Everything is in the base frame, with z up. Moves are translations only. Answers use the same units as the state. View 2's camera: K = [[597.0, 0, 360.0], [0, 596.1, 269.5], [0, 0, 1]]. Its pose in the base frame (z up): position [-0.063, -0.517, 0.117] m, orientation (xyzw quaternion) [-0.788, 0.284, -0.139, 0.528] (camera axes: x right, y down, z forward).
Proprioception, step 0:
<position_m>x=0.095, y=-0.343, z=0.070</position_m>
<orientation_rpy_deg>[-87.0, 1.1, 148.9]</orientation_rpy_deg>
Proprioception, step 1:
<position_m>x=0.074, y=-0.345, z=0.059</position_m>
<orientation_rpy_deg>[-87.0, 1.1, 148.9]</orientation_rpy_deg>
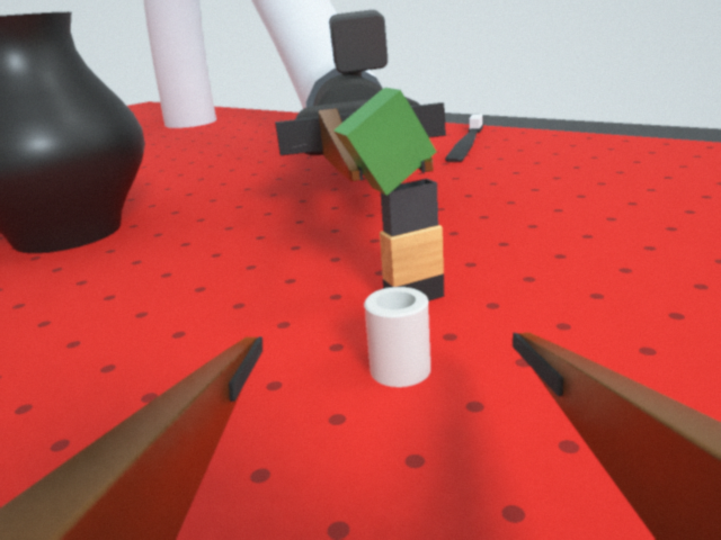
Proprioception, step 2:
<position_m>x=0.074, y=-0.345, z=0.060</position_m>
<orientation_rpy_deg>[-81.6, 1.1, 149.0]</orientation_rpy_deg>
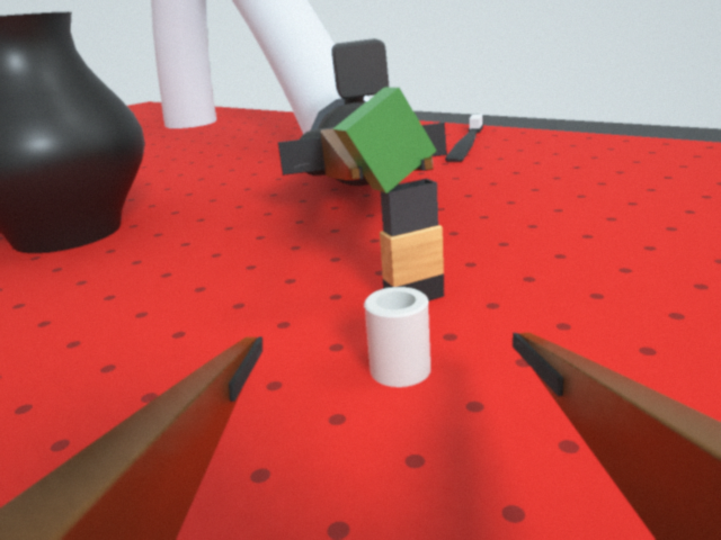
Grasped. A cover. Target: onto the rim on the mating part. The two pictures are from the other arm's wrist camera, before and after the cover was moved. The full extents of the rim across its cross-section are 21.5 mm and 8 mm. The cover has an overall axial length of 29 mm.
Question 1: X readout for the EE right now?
0.074 m
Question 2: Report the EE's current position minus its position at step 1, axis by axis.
x=0.000, y=0.000, z=0.001
